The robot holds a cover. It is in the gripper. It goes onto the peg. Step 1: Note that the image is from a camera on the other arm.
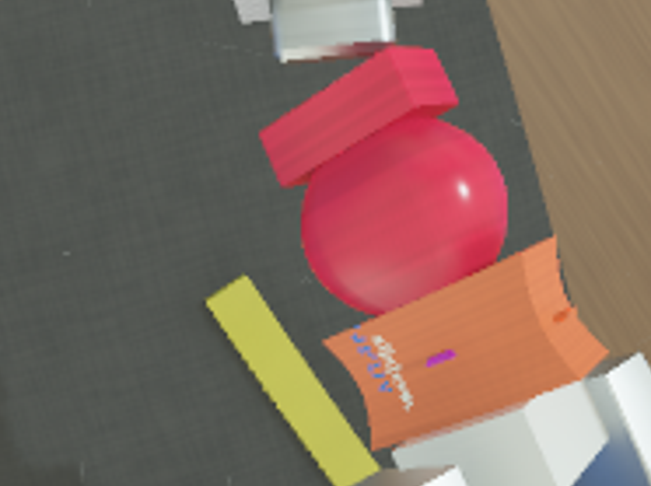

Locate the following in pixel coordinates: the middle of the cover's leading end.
x=344, y=90

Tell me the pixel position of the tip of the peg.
x=335, y=57

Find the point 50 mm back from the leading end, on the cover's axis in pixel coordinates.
x=483, y=396

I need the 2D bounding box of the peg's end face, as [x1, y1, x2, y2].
[283, 51, 388, 64]

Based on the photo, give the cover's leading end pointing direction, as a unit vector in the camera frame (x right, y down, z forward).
[-0.41, -0.89, 0.21]

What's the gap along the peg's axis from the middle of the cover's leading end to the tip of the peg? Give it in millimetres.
5 mm

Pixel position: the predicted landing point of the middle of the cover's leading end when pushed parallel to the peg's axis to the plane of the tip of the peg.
x=341, y=61

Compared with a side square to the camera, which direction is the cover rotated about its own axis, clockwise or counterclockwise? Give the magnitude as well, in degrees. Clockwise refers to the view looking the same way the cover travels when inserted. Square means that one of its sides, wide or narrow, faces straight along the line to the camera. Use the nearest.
Counterclockwise, 31.4°

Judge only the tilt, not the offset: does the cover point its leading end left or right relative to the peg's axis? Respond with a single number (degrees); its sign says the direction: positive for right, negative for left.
-18.2

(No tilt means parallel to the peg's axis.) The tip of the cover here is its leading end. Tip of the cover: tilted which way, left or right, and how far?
18.2° to the left

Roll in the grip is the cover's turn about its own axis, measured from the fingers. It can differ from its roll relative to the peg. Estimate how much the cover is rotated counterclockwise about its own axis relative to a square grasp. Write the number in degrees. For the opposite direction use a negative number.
-27.2

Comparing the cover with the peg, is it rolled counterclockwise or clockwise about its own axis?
Counterclockwise
